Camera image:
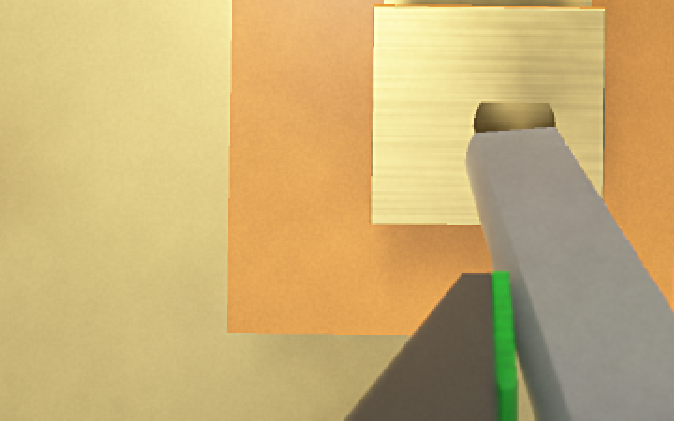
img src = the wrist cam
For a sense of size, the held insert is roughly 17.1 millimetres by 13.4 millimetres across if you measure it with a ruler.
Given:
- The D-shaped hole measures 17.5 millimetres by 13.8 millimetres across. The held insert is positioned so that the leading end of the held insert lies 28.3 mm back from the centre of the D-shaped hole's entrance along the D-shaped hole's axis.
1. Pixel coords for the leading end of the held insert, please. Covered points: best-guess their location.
(515, 158)
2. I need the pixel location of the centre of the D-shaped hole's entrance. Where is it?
(514, 126)
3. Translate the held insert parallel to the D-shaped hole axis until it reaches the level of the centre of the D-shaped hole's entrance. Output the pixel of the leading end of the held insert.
(507, 100)
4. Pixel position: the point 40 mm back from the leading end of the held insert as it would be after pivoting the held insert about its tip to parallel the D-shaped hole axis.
(537, 320)
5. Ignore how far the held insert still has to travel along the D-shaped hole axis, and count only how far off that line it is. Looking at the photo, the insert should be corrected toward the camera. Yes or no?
No
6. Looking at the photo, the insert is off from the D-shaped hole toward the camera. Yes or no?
Yes
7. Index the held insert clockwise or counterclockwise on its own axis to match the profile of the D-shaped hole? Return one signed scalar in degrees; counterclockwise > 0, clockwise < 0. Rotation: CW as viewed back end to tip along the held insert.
-1.5
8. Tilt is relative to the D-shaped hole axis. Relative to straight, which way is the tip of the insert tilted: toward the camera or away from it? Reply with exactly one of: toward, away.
toward
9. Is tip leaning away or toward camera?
toward
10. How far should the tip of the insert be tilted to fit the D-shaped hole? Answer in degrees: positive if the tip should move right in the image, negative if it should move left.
+8.3°
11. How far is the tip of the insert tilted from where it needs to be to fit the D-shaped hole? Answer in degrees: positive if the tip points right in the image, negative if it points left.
-8.3°
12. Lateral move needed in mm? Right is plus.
1 mm
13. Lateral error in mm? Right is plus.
-1 mm
